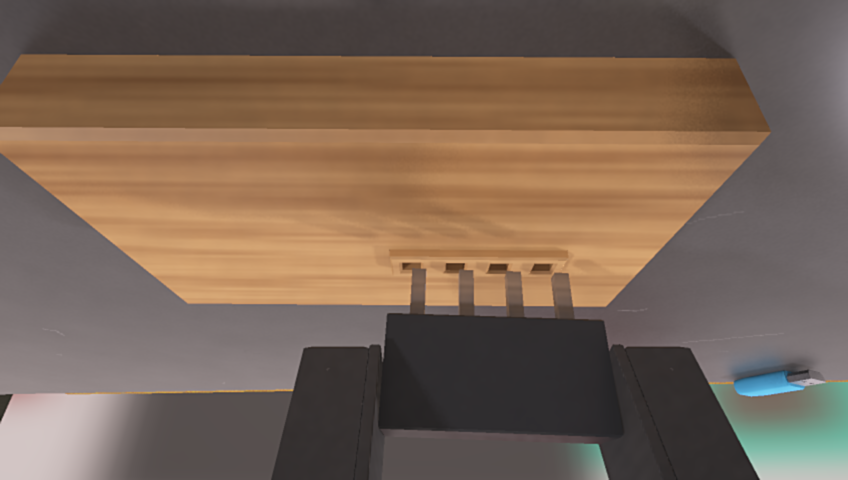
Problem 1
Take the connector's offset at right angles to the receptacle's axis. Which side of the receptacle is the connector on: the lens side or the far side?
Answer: the lens side
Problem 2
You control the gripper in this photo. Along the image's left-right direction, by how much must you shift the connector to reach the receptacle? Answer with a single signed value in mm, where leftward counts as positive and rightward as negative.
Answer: +2 mm
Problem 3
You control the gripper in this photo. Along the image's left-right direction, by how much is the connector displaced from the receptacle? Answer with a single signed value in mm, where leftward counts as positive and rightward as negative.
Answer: -2 mm
